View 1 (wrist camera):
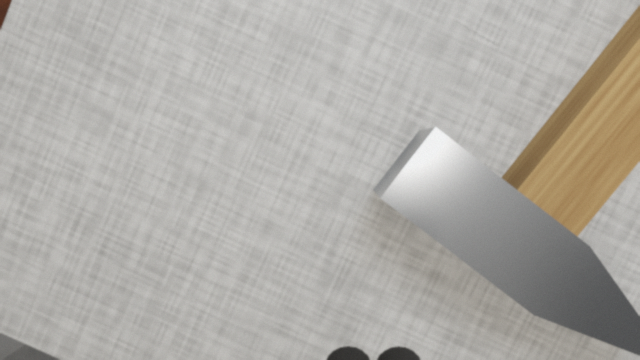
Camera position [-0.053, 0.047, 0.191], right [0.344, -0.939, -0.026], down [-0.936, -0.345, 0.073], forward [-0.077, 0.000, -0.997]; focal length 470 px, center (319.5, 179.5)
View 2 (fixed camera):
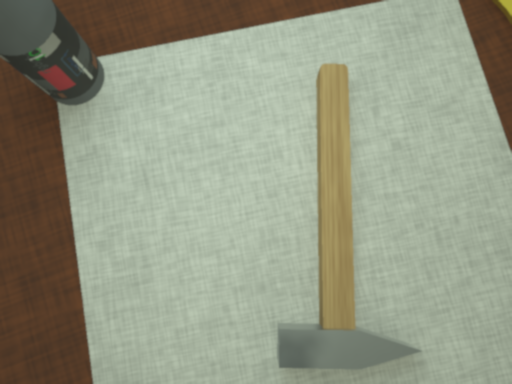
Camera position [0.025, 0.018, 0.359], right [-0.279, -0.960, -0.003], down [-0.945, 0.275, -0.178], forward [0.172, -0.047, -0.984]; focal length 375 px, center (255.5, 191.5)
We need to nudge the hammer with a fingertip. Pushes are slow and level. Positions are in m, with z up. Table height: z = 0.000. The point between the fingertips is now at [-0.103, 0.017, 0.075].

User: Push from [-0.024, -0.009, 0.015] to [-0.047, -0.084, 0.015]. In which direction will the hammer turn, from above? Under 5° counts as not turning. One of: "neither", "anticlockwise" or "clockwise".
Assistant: clockwise
